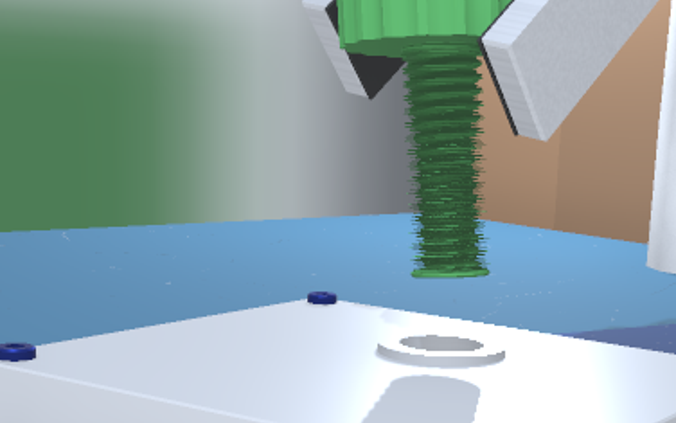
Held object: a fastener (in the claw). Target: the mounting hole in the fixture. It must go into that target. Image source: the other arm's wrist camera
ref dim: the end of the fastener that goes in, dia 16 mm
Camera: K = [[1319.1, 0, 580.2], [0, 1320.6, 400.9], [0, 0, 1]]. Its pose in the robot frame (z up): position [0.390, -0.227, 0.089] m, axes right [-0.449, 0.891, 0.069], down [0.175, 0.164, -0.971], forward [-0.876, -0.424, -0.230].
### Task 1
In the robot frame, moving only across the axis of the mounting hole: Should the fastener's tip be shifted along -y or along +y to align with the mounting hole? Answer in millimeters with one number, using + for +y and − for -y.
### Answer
-0.2

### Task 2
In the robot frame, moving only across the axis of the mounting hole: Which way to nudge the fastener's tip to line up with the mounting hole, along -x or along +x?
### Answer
+x

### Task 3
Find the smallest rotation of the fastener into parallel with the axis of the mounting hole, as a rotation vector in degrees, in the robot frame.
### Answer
[-7, 2, 0]

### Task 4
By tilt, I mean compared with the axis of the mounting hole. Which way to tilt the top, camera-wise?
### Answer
Toward the camera.

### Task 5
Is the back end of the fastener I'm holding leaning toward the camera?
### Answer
No.

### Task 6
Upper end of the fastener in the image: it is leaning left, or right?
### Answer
left

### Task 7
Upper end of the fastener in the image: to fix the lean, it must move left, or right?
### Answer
right
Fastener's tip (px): (450, 276)
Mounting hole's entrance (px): (442, 343)
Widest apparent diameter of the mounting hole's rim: 85 px
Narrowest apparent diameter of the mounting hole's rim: 16 px
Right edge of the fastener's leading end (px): (487, 275)
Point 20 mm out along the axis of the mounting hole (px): (446, 242)
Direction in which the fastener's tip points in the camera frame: [0.02, 0.99, 0.15]
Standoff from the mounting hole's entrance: 13.2 mm
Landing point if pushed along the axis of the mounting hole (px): (447, 342)
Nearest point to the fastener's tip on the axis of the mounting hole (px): (445, 276)
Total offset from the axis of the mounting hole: 1.7 mm
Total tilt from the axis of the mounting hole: 7°
